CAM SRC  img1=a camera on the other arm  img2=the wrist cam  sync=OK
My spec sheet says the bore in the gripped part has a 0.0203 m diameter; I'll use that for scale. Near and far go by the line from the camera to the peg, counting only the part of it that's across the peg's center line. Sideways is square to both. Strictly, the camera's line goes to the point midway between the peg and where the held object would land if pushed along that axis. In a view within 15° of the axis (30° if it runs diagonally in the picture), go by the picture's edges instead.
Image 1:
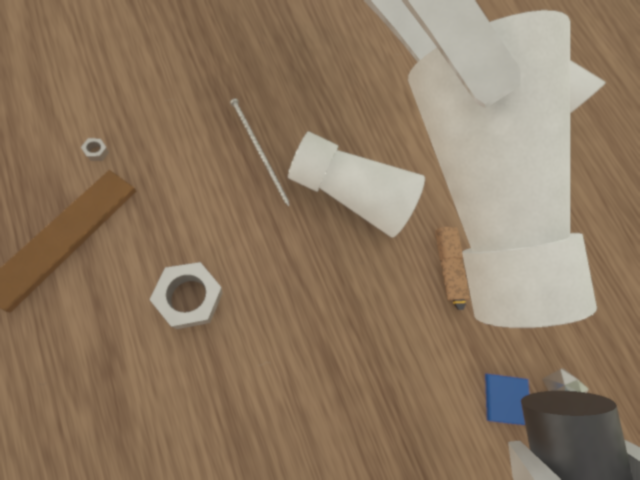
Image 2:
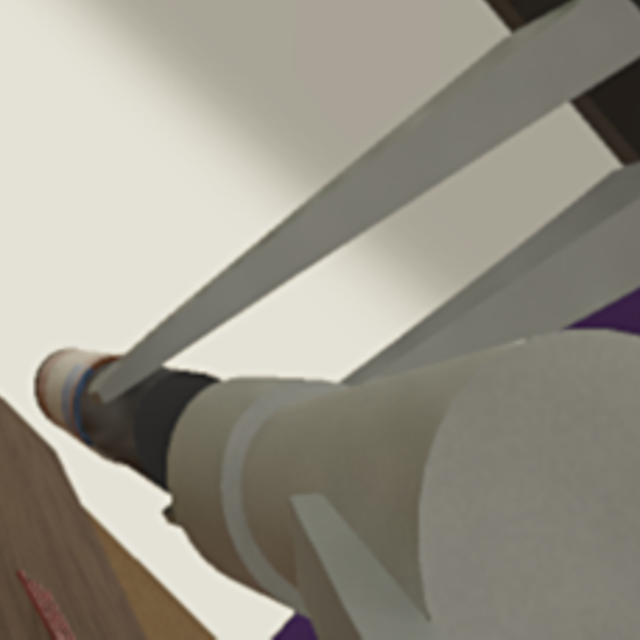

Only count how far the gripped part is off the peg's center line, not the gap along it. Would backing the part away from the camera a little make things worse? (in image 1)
No

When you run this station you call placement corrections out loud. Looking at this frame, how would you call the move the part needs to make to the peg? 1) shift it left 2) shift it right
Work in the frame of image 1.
2

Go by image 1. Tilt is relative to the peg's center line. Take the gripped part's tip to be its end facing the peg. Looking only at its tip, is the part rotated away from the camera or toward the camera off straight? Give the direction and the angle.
Away from the camera, 9.3°
